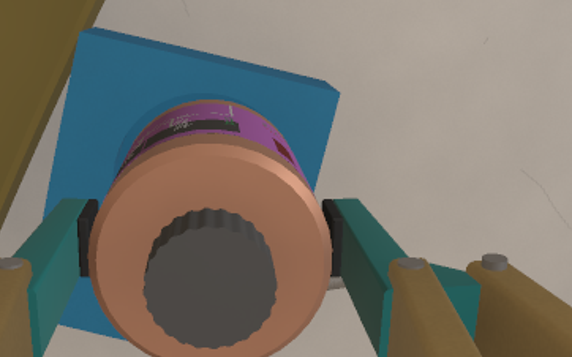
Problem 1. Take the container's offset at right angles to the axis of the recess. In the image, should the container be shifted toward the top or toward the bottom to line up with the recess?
Toward the bottom

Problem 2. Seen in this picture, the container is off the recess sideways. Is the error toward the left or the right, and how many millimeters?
Toward the right, 2 mm

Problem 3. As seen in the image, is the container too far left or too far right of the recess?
Too far right

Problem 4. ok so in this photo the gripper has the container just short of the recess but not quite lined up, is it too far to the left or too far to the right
too far to the right
